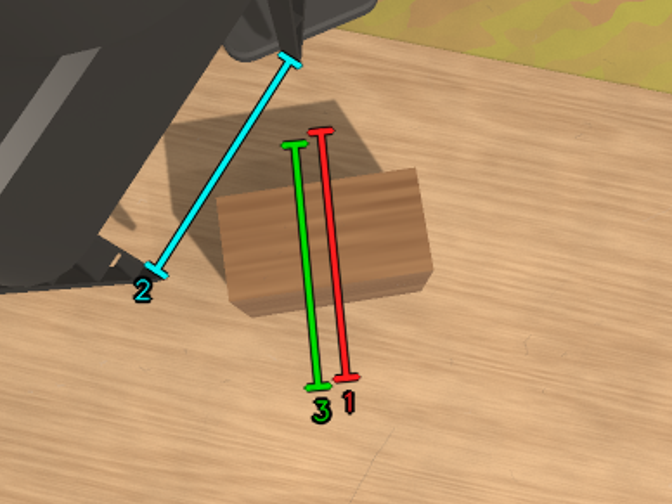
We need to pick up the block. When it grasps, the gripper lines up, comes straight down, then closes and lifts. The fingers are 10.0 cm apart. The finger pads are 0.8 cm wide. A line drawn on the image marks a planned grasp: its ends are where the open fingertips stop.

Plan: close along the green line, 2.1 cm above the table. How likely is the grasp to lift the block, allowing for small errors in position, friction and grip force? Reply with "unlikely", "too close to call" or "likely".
likely
